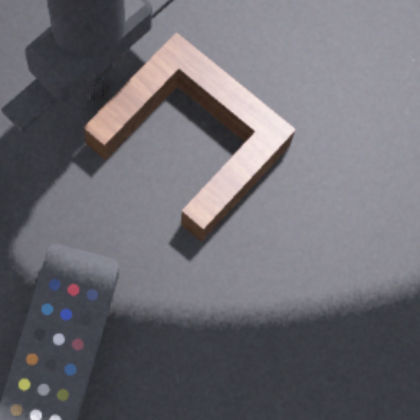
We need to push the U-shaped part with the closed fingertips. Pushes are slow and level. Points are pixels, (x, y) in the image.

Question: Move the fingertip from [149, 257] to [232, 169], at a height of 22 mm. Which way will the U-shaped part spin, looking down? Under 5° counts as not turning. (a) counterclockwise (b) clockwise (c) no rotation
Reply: a
